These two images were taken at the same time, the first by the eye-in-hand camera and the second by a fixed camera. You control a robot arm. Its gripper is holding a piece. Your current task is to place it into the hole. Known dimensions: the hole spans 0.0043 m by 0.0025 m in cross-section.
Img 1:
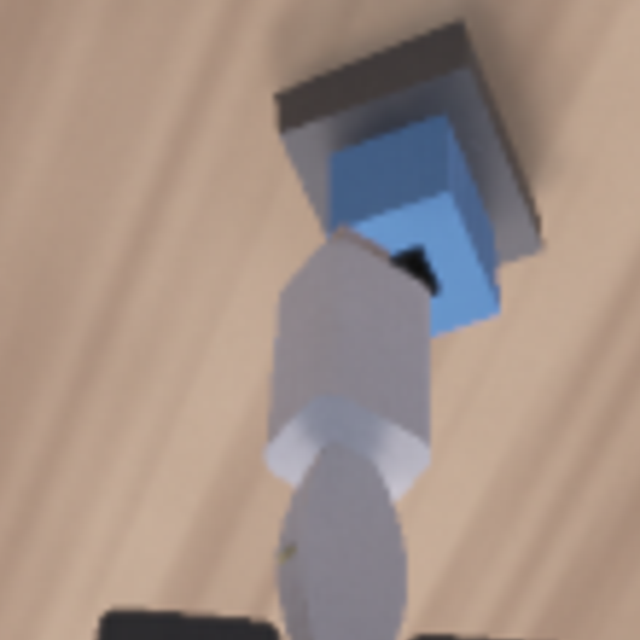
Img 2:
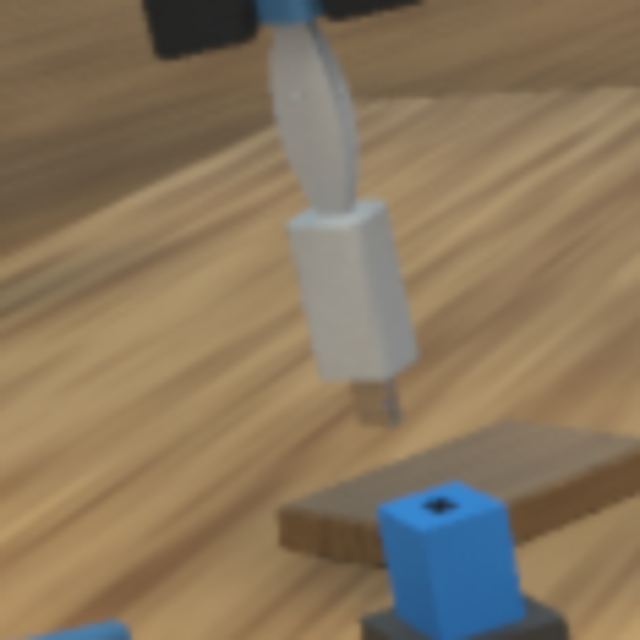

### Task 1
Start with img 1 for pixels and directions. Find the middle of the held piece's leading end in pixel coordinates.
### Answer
(356, 247)
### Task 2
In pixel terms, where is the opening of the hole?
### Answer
(415, 274)
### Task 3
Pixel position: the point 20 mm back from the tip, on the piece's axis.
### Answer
(348, 437)
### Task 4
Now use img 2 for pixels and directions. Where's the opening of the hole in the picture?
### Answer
(439, 505)
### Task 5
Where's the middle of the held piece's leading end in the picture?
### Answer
(381, 423)
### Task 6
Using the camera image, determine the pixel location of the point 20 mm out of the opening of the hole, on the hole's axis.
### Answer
(402, 307)
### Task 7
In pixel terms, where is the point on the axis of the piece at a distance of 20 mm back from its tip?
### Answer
(339, 232)
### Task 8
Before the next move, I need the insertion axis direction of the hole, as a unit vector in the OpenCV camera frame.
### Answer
[0.19, 0.97, 0.17]
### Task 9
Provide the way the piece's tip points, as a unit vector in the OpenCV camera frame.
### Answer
[0.21, 0.95, 0.24]
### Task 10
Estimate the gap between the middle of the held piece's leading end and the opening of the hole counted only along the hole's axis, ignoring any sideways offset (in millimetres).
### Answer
7.3
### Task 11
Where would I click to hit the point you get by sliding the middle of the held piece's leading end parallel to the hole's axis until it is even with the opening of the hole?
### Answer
(394, 493)
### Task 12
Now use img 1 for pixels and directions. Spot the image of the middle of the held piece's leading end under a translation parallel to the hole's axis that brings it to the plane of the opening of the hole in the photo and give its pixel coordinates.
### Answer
(356, 193)
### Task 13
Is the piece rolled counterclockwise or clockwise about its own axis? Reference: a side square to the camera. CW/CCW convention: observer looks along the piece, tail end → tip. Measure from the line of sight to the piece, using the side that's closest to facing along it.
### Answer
clockwise
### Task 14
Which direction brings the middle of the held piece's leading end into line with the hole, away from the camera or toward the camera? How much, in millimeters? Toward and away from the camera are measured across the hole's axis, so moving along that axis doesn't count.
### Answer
6.6 mm away
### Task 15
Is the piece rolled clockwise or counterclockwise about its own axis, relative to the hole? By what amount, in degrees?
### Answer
Can't tell exactly from this view: probably between 14° counterclockwise and 42° counterclockwise. A closer look or another angle would help.
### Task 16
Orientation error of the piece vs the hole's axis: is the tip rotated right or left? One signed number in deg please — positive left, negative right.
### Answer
-1
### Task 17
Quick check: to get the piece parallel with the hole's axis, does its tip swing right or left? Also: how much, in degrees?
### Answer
1° left
